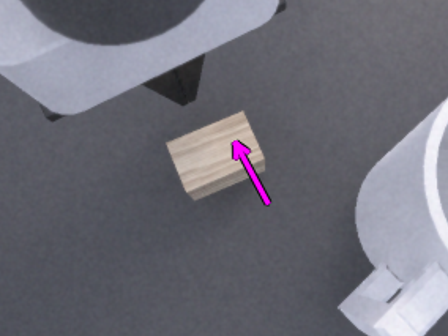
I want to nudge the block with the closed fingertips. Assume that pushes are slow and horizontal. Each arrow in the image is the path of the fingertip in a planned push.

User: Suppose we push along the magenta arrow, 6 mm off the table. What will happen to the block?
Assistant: It slides, and turns counterclockwise by about 35° (seen from above).
